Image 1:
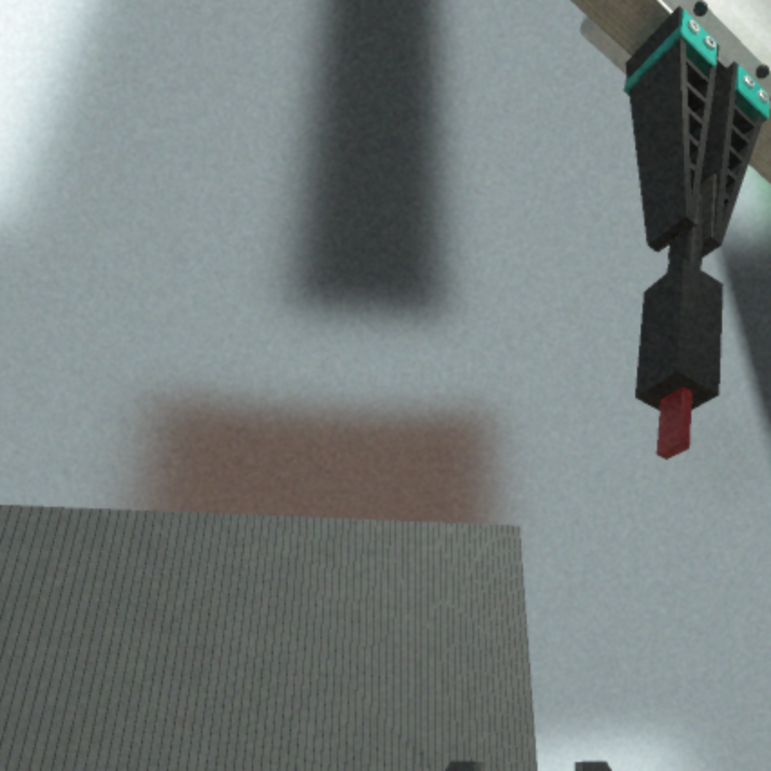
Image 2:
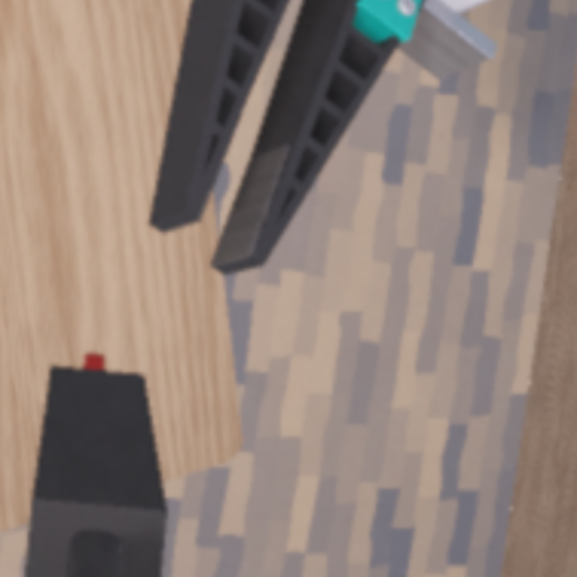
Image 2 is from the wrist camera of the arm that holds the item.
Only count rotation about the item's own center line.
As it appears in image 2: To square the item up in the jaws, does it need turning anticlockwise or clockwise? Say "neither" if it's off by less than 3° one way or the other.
anticlockwise

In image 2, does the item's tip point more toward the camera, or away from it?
away

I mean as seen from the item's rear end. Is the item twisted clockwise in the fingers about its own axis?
yes
